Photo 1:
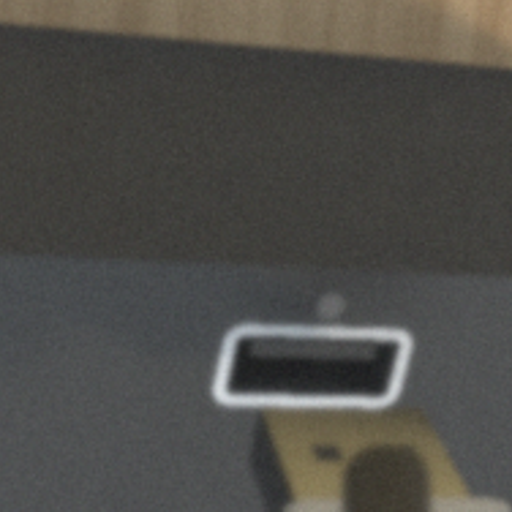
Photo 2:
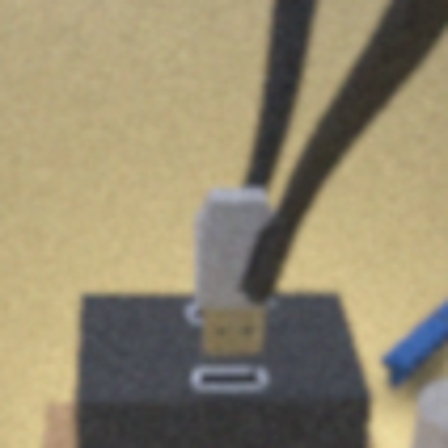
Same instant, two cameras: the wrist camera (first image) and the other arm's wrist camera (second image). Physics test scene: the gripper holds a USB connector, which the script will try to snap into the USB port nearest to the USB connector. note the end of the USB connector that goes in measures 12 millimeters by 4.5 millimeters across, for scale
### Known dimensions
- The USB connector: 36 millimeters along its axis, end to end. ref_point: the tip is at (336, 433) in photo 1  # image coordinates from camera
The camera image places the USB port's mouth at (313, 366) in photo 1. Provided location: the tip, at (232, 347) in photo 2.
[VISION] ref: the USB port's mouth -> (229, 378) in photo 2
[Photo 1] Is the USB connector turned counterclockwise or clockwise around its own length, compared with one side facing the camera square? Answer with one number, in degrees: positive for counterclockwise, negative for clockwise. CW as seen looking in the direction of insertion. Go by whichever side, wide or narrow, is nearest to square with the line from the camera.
-32

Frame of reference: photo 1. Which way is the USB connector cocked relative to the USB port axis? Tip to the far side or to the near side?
far side

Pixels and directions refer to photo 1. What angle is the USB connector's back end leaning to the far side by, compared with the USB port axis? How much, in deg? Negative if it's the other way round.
-4

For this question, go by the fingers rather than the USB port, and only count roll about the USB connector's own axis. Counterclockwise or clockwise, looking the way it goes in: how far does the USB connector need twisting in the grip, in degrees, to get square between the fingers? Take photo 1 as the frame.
counterclockwise, 12 degrees

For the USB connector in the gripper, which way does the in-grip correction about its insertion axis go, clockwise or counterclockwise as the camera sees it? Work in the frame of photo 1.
counterclockwise
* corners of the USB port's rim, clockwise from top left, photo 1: (236, 333), (403, 338), (387, 398), (222, 395)
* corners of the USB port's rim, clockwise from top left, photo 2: (198, 372), (259, 371), (261, 385), (199, 386)
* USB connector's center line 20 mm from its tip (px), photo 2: (235, 264)
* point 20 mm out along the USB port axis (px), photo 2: (232, 294)
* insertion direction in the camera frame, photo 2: [-0.02, 0.90, 0.43]
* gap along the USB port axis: 7.6 mm
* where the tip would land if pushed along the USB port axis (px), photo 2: (230, 379)
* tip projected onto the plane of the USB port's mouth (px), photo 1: (311, 365)
